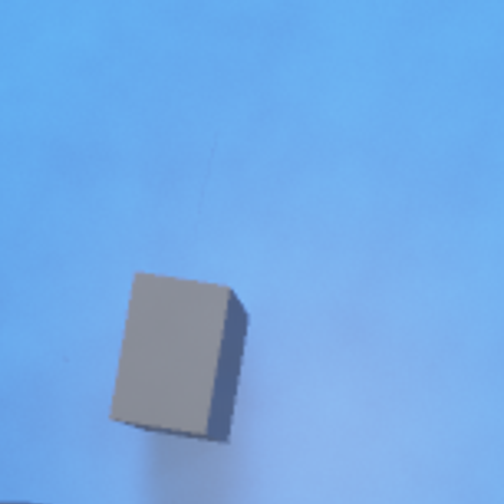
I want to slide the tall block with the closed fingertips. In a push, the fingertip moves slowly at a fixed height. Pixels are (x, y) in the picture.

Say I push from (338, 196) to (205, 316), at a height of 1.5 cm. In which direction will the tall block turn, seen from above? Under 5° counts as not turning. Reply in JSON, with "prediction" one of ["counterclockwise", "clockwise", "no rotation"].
{"prediction": "counterclockwise"}
